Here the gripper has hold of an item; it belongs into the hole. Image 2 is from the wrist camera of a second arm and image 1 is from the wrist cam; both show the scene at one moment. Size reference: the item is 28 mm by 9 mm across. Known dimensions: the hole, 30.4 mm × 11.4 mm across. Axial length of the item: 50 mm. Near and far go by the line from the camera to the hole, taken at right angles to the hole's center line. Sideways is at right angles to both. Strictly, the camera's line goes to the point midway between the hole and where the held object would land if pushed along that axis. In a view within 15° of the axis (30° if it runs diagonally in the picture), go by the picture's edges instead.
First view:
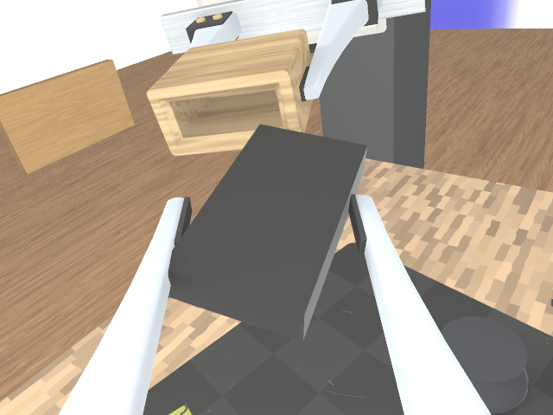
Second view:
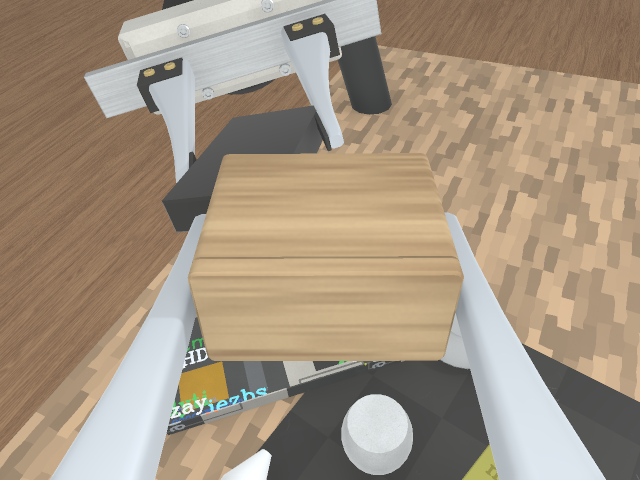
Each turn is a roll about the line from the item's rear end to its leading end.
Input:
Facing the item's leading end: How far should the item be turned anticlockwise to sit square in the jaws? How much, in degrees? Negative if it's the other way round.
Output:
1
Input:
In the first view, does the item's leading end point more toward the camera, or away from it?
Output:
away
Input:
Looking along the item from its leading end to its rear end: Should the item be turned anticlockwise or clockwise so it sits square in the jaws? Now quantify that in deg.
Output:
anticlockwise, 1°
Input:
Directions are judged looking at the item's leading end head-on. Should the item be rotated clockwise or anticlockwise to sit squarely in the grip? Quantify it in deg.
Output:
anticlockwise, 1°
